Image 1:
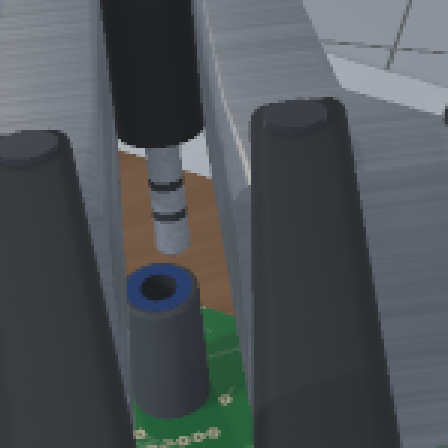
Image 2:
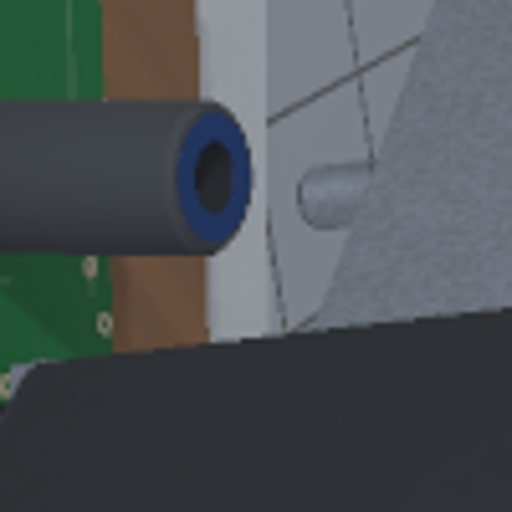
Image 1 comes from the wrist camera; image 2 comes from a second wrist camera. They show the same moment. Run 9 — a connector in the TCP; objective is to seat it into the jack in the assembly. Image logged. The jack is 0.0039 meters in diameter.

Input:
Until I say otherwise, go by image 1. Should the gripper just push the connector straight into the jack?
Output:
No. Tilt the connector's tail end 12° closer to the camera, pivoting on its tip. Shift the connector 2.1 mm left and 0.6 mm closer to the camera. Then slide it straight in.

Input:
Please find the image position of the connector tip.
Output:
(173, 249)

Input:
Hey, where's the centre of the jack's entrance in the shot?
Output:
(158, 287)

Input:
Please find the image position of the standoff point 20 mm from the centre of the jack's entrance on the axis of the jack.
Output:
(138, 137)

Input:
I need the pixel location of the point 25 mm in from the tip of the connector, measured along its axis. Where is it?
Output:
(148, 28)

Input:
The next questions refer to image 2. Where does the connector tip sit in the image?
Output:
(306, 200)

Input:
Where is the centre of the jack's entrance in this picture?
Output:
(214, 177)

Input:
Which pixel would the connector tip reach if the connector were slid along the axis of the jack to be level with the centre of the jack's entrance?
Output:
(232, 199)

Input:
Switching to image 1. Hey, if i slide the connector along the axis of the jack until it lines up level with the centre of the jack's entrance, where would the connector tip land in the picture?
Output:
(177, 280)

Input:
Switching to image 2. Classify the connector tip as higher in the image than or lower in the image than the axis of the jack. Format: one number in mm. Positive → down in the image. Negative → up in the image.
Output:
1.2

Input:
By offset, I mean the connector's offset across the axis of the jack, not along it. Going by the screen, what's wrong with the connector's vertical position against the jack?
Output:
It's low
